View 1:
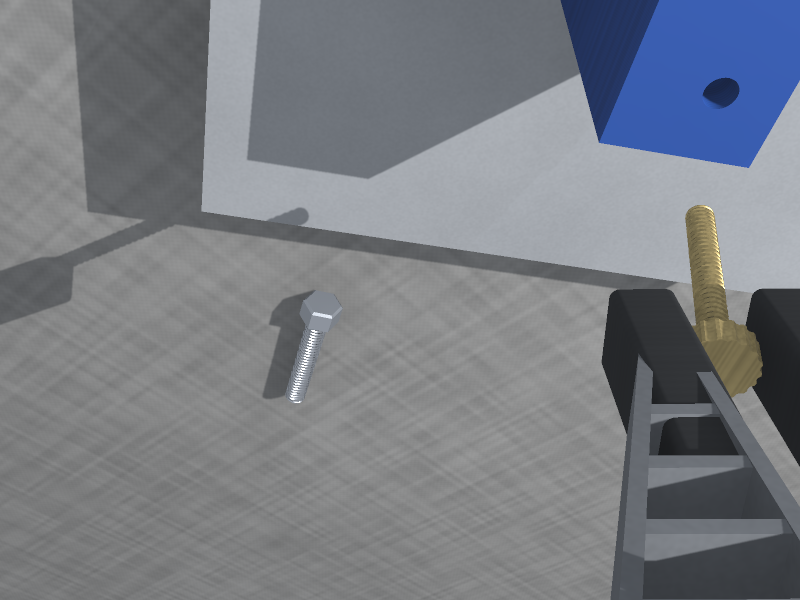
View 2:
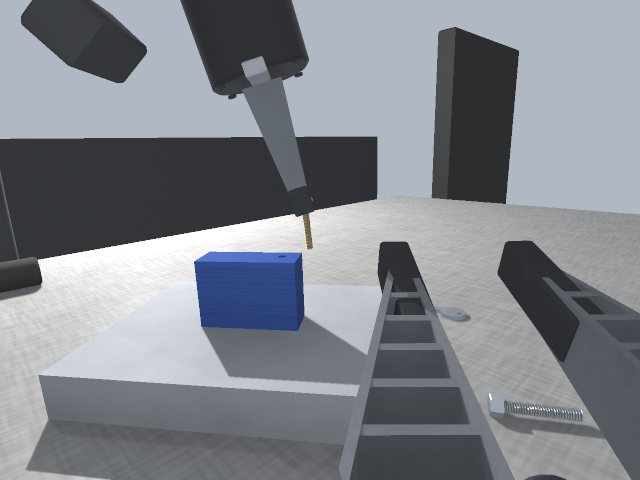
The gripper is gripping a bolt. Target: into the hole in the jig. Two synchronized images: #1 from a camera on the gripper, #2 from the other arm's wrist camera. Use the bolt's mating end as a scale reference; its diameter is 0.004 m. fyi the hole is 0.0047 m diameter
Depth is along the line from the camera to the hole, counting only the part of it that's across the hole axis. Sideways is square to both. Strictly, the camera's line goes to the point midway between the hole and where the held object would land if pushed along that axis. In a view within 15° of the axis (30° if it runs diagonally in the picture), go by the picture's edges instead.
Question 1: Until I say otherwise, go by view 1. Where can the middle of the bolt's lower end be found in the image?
(699, 215)
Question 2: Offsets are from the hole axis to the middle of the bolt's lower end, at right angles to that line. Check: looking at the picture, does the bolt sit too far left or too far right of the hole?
Too far left
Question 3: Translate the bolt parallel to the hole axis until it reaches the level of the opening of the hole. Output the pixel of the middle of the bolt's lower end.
(692, 195)
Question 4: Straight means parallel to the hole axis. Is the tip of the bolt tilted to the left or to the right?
The tip is tilted to the right.
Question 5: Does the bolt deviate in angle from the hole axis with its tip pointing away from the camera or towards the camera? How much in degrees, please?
9 degrees away
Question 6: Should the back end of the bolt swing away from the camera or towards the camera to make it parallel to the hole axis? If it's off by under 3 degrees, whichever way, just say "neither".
Away
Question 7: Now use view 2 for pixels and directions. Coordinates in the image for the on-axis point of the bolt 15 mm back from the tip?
(307, 225)
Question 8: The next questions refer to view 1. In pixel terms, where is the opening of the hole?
(720, 93)
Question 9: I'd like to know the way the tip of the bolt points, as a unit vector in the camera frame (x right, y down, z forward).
[0.19, -0.64, 0.75]
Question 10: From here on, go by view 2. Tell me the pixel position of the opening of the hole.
(282, 256)
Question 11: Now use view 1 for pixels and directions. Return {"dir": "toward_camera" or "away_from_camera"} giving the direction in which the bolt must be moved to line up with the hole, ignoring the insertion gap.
{"dir": "toward_camera"}
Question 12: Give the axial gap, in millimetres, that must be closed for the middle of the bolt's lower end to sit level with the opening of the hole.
5 mm
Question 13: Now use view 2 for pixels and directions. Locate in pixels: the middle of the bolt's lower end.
(309, 248)
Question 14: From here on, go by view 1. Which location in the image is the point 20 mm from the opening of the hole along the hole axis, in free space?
(764, 187)
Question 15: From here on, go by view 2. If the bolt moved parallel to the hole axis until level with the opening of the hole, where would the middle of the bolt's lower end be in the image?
(310, 255)
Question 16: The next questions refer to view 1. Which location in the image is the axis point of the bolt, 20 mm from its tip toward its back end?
(710, 306)
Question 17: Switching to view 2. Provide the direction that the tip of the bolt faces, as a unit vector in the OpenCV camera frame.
[0.10, 0.90, 0.42]
